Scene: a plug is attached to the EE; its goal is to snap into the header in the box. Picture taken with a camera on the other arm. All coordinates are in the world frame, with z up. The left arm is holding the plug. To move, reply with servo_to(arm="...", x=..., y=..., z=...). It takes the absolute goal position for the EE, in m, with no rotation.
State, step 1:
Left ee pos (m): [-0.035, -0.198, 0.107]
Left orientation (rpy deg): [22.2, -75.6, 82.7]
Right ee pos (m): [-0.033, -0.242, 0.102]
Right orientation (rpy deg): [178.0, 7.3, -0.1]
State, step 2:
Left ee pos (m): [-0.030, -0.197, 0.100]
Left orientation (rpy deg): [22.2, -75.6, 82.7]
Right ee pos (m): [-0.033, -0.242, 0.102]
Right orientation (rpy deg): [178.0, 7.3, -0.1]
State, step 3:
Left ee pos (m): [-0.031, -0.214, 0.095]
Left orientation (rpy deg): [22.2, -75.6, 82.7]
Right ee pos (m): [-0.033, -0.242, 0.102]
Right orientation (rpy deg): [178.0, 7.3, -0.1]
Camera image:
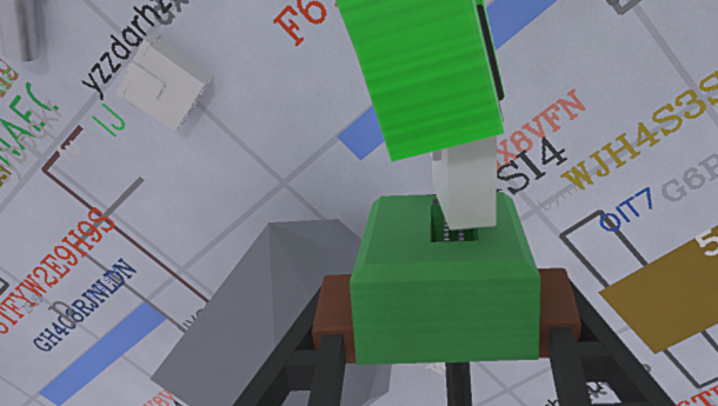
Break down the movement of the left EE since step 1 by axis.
[0.004, -0.016, -0.012]
